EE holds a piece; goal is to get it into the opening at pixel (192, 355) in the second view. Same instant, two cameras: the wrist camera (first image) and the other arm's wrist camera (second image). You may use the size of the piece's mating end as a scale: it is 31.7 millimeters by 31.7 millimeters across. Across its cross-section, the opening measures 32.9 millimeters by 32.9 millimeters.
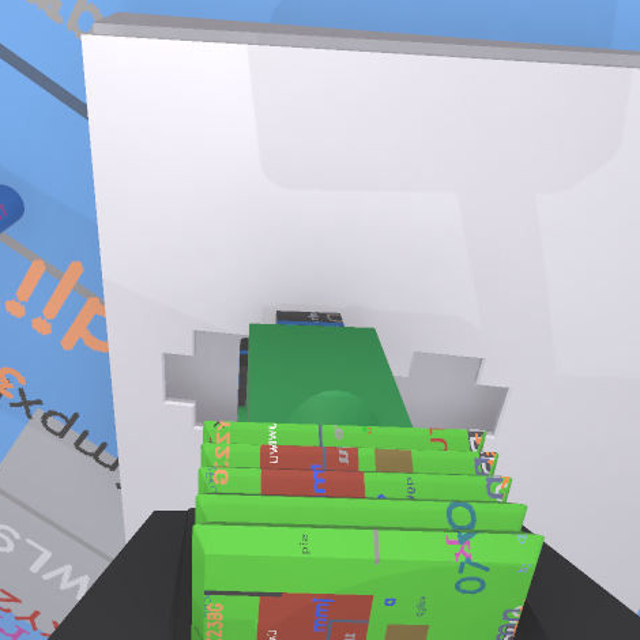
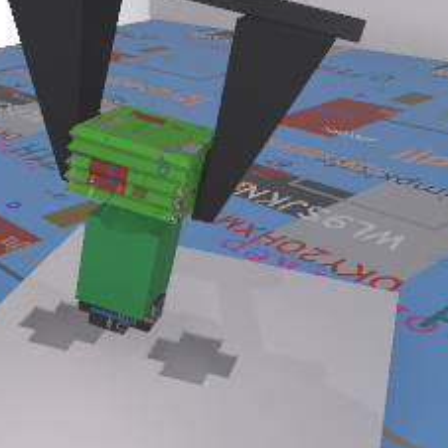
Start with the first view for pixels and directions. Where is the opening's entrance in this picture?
(436, 407)
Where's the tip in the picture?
(302, 365)
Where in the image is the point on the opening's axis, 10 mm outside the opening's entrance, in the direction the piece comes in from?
(443, 436)
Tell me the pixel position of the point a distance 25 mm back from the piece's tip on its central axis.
(312, 432)
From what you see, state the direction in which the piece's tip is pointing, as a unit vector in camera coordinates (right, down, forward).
[0.00, -0.38, 0.92]
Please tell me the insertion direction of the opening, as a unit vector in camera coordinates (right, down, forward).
[0.11, -0.47, 0.88]
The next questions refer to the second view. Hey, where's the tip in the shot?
(119, 313)
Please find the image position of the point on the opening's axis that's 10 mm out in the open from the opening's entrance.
(195, 334)
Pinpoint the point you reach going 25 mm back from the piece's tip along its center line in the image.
(129, 258)
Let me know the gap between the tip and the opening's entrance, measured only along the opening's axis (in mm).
3.0 mm
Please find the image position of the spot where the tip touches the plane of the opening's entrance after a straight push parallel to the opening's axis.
(119, 320)
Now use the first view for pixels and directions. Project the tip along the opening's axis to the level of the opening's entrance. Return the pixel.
(303, 357)
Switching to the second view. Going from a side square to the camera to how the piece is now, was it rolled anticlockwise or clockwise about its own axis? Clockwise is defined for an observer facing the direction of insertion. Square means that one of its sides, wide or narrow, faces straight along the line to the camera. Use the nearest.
clockwise
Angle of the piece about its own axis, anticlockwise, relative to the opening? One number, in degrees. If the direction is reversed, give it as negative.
0
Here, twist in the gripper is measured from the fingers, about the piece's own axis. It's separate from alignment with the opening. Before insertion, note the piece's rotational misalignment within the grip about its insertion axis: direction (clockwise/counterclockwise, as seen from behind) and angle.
Clockwise, 2°
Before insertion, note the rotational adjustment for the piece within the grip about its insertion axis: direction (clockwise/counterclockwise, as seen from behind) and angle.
Counterclockwise, 2°
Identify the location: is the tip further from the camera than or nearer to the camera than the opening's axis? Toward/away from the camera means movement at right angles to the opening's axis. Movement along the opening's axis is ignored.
further
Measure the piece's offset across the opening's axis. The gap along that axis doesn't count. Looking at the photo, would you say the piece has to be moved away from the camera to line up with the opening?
No
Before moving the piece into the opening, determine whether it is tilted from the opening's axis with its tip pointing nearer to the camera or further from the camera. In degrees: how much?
nearer, 4 degrees
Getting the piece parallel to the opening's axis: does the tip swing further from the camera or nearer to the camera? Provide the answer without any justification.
further
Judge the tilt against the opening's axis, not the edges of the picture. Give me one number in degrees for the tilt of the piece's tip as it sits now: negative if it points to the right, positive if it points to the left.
+7°
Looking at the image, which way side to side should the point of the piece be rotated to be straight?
Right
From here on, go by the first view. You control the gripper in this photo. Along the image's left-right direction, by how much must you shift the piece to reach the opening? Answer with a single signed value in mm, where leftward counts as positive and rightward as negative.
-32.0 mm
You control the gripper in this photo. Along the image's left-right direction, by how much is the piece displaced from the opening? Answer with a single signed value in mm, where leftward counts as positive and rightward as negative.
+32.0 mm
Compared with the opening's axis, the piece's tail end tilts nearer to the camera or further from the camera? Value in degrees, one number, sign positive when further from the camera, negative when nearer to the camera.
-5
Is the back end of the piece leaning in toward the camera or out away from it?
toward
